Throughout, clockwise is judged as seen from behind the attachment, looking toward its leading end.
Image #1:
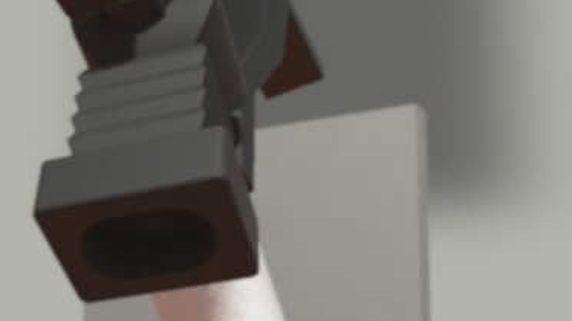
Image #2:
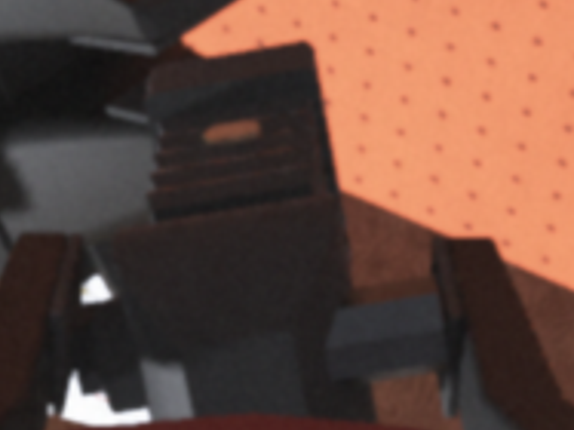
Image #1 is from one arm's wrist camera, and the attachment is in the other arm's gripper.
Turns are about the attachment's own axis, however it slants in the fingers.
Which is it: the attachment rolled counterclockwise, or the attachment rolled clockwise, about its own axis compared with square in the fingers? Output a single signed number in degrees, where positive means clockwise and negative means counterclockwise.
-10.9
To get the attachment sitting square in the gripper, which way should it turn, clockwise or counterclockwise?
clockwise
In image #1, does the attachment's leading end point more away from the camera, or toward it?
toward
